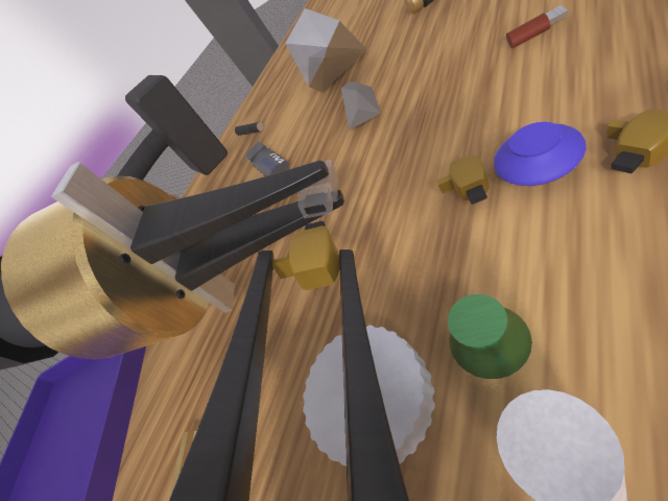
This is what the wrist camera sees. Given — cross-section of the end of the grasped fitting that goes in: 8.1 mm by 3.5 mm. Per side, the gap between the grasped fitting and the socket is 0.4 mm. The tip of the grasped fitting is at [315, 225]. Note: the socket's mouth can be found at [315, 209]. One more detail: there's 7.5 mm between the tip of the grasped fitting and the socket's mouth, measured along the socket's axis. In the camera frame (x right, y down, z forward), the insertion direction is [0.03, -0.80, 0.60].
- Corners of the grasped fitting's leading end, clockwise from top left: [305, 224], [323, 220], [325, 226], [308, 230]
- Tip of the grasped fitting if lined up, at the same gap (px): [314, 222]
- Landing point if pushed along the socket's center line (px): [316, 212]
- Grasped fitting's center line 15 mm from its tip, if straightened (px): [313, 254]
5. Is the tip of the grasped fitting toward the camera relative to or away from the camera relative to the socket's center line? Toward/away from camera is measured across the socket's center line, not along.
Away
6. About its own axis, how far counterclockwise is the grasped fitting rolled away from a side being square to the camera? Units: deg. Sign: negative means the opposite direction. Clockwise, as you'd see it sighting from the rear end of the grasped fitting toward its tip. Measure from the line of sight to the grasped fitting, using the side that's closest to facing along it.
+21
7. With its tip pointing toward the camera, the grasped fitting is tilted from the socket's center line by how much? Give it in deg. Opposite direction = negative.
-7
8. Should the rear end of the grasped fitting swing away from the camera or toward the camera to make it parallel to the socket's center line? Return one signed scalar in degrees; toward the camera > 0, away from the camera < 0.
-7
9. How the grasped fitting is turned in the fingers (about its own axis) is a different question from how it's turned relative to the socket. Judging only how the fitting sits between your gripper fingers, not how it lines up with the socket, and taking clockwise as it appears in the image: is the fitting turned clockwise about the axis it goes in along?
No
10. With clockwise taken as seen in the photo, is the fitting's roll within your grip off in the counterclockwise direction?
Yes
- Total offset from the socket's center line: 1.7 mm
